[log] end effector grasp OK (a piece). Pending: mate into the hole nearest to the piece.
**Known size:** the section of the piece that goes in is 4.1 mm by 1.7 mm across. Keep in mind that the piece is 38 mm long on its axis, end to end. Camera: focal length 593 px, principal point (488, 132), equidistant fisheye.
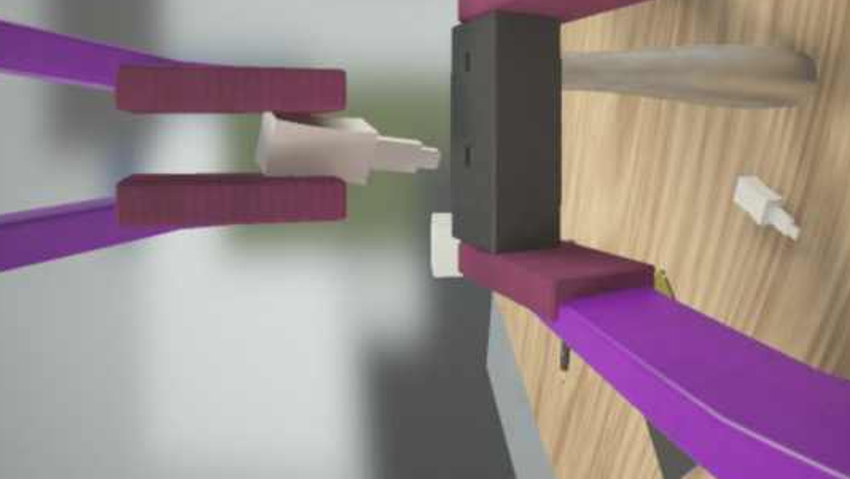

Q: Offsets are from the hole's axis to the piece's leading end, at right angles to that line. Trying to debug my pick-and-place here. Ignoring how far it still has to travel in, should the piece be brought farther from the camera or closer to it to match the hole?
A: Closer
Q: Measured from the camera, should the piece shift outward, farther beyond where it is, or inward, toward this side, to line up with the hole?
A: Inward
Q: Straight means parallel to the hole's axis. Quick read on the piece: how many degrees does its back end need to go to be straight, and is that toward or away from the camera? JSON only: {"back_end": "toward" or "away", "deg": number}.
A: {"back_end": "away", "deg": 10}
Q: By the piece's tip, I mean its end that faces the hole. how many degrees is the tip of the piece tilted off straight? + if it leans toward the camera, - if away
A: -10°
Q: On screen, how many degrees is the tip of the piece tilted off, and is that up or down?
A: 6°, down
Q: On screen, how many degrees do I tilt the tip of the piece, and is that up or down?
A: 6°, up
